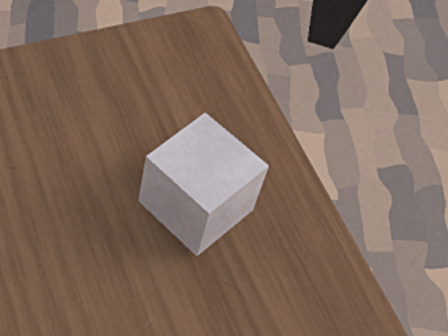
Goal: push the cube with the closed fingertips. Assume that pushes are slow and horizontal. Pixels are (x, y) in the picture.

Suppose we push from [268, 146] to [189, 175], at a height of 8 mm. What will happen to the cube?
It slides, and turns counterclockwise by about 30° (seen from above).
